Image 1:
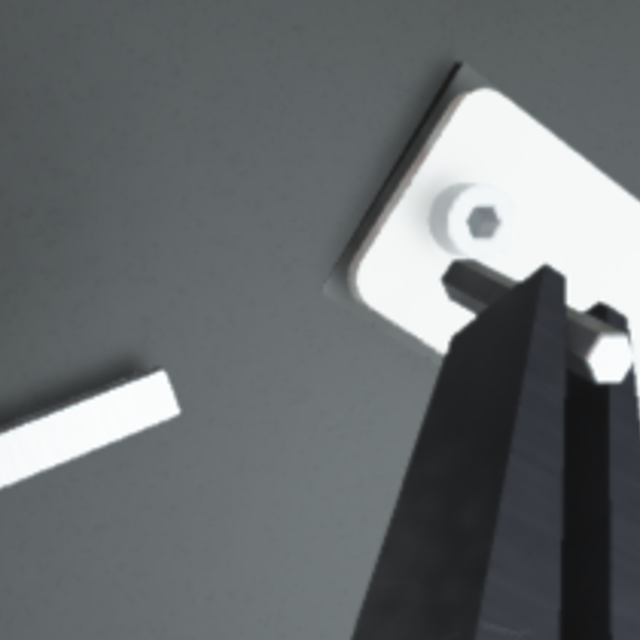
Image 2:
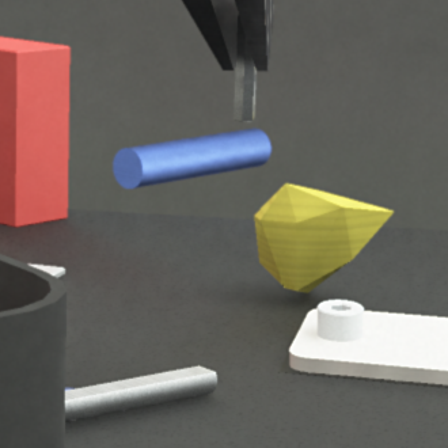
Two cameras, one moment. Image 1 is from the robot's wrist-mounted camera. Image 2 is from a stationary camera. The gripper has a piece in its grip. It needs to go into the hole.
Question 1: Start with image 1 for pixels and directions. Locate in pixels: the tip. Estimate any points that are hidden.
(460, 278)
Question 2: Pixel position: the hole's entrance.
(484, 222)
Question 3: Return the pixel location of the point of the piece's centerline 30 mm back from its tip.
(578, 341)
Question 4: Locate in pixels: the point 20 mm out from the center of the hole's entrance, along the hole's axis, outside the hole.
(541, 229)
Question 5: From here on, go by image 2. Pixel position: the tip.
(243, 119)
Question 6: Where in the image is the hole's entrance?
(340, 307)
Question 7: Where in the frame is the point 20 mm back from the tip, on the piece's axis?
(247, 48)
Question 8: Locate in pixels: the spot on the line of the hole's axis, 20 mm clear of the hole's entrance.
(341, 238)
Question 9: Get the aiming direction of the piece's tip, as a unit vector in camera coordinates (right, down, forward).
[0.00, 0.94, 0.34]
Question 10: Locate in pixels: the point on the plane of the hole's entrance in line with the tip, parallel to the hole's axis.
(241, 322)
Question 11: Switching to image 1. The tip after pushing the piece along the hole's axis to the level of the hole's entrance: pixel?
(301, 247)
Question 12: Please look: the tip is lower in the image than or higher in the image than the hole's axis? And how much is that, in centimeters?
Lower, 0.8 cm
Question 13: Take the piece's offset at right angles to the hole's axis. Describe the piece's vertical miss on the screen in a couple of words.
Too far down
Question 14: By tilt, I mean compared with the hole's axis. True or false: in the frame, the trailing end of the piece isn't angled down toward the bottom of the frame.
False
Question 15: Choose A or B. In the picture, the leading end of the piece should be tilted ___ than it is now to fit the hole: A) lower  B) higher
A
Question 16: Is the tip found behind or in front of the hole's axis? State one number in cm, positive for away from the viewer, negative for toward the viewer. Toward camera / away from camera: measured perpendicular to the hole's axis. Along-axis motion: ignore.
-3.0
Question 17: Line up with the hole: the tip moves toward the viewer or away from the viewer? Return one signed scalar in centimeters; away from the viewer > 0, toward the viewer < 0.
3.0
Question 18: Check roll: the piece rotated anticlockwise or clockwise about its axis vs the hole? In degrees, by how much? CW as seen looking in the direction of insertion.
Anticlockwise, 1 deg
